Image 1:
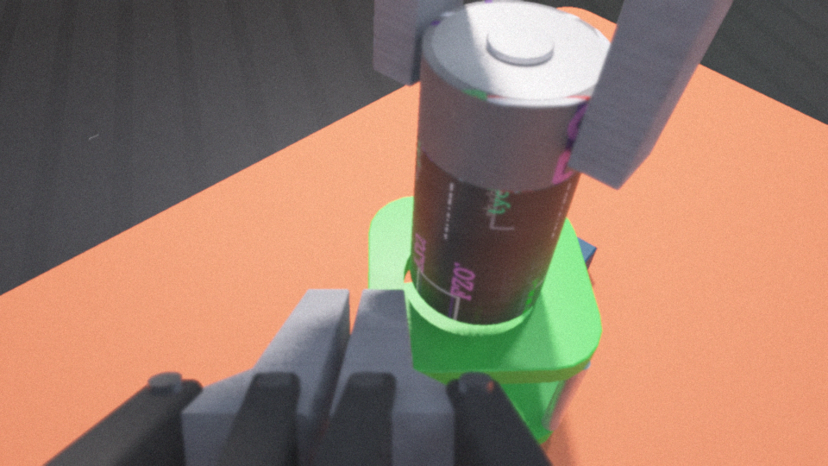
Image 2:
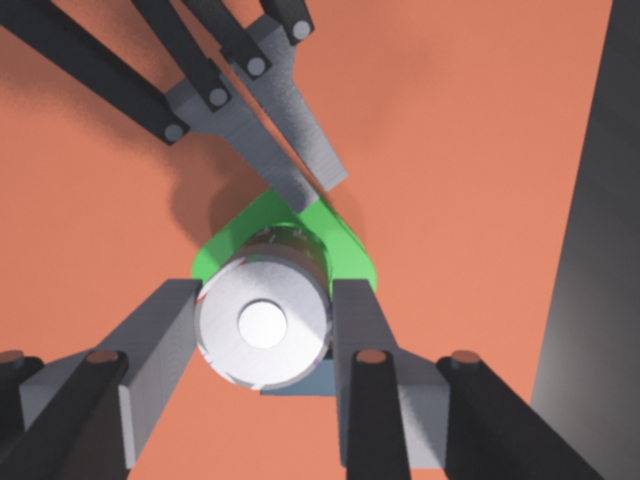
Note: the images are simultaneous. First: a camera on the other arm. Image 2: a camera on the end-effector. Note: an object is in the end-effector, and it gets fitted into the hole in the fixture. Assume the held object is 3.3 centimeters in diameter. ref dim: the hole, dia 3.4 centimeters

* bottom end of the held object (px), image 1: (476, 269)
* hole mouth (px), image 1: (470, 278)
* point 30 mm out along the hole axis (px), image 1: (486, 193)
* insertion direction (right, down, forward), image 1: [-0.04, 0.66, 0.75]
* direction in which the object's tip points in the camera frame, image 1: [-0.04, 0.66, 0.75]
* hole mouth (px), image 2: (285, 269)
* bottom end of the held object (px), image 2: (281, 271)
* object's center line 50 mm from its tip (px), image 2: (267, 310)
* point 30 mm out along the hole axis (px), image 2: (279, 289)
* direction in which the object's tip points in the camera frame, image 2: [0.00, -0.13, 0.99]
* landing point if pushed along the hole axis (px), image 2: (282, 269)
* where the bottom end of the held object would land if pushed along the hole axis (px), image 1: (474, 280)

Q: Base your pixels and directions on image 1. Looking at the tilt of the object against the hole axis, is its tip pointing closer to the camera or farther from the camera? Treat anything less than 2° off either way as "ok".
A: ok

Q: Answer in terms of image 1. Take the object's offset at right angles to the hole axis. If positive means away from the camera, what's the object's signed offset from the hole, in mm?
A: -1 mm

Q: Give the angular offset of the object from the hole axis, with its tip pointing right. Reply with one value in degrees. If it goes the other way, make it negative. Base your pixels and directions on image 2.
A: 0.0
